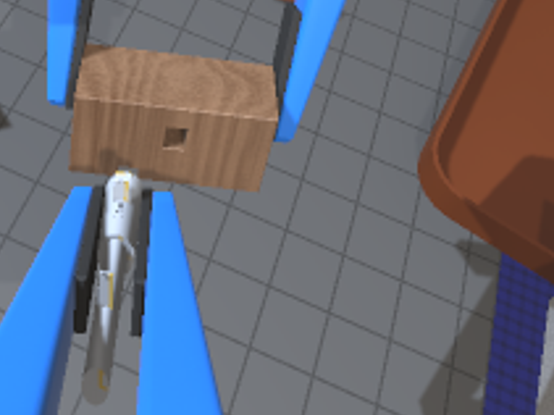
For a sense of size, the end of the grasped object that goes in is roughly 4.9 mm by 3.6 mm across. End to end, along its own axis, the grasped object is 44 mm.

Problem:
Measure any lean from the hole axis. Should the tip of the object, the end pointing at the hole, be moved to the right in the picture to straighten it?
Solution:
No
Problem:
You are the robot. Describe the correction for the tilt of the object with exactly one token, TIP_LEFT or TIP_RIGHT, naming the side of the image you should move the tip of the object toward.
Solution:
TIP_LEFT
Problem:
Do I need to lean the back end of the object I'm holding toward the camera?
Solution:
No.
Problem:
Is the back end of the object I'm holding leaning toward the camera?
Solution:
Yes.
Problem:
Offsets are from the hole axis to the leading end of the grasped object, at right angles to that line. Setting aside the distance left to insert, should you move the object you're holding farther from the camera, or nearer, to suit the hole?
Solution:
Nearer
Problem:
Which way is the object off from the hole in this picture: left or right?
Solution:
left
